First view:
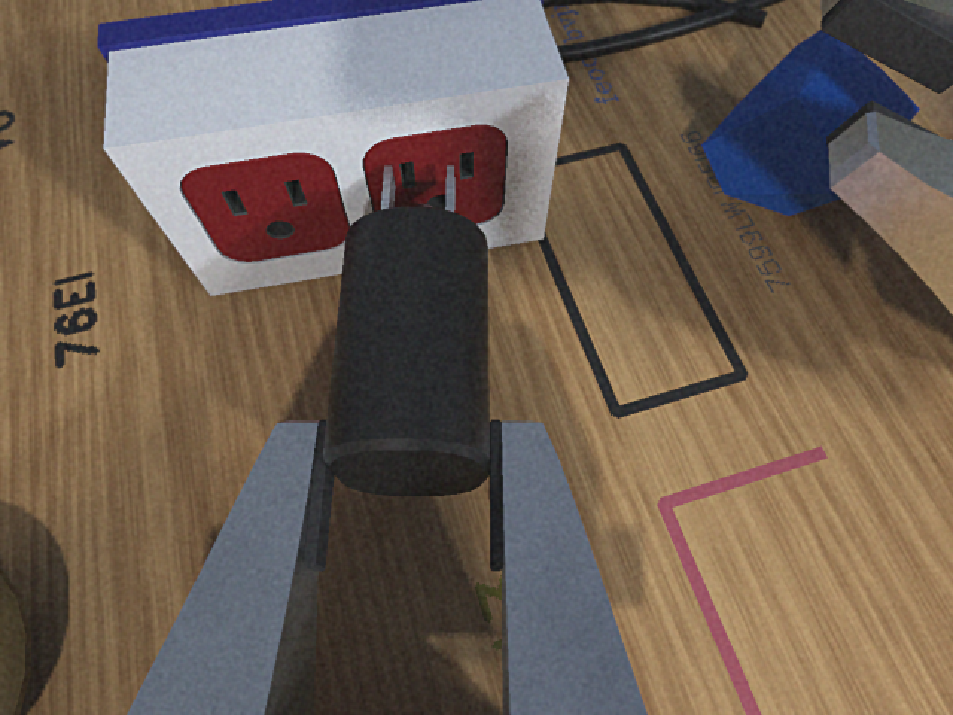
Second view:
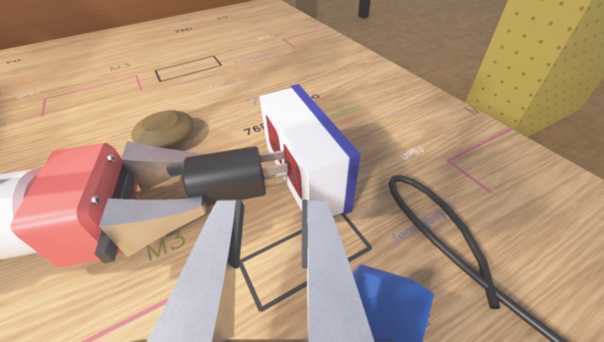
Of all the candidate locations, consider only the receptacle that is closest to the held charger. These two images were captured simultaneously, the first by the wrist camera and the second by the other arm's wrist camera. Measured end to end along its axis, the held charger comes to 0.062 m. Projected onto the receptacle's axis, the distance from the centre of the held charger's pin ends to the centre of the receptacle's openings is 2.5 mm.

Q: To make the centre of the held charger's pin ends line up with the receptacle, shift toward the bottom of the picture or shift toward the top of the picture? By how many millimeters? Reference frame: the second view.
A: 4.4 mm down
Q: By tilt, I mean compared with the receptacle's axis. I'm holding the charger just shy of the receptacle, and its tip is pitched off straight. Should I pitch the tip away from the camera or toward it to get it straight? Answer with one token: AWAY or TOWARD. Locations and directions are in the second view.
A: AWAY
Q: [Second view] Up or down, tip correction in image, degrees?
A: Up 8°
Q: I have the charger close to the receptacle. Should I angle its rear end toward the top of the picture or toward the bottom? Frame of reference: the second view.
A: Bottom
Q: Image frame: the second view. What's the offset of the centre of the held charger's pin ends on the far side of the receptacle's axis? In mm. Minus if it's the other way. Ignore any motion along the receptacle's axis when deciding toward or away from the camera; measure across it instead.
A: 1.0
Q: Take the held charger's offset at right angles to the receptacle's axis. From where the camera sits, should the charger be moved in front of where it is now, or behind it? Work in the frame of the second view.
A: in front
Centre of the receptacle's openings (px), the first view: (438, 186)
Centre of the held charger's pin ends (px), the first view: (422, 191)
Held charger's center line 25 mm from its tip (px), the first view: (417, 291)
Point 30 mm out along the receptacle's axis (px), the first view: (465, 302)
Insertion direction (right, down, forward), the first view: [-0.20, -0.89, 0.42]
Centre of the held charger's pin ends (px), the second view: (286, 166)
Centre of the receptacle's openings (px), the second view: (292, 171)
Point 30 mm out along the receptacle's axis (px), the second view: (248, 186)
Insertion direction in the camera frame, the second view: [0.91, -0.31, 0.26]
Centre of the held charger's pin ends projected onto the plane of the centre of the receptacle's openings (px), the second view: (290, 165)
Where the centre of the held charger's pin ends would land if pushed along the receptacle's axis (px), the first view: (420, 182)
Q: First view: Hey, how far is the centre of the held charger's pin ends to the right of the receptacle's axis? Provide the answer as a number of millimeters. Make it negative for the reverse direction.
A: -3.7
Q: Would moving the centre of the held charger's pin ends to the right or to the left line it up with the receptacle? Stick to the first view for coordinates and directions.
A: Right
